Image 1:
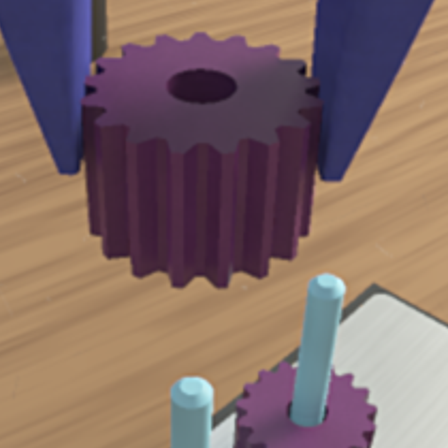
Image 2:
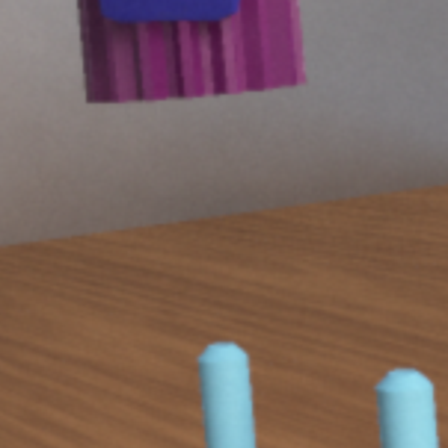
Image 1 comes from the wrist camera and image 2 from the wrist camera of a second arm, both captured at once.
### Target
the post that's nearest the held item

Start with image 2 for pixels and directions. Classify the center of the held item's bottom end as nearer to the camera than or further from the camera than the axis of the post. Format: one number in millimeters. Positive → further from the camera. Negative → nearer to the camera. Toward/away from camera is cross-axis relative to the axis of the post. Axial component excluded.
-0.5
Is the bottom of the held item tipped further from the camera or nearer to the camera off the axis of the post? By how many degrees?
0°
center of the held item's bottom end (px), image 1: (199, 214)
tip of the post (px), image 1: (191, 386)
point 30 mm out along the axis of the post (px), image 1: (194, 233)
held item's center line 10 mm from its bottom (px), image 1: (200, 149)
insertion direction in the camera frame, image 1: [0.00, 0.87, 0.49]
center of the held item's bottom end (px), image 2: (196, 92)
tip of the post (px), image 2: (221, 345)
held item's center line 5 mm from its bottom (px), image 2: (192, 54)
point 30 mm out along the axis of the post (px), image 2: (200, 116)
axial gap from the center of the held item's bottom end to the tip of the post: 33.1 mm
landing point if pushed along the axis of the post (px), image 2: (219, 346)
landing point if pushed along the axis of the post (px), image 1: (195, 387)
